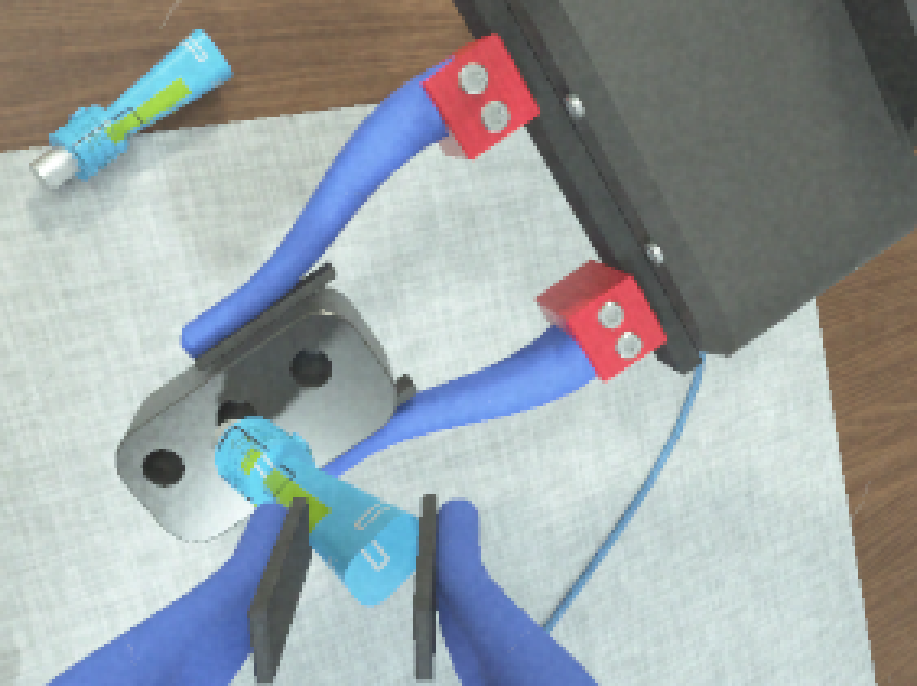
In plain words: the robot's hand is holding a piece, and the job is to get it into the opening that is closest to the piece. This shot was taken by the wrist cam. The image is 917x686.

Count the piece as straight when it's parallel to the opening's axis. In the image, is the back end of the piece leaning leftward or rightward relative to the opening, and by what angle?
Rightward, 25.6°
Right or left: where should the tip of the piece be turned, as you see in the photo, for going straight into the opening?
right
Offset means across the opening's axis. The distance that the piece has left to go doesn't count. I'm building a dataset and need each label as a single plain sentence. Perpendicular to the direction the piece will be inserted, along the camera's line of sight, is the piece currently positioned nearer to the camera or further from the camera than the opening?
It is positioned further from the camera.
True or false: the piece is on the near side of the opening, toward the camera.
False
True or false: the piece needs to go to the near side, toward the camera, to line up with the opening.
True
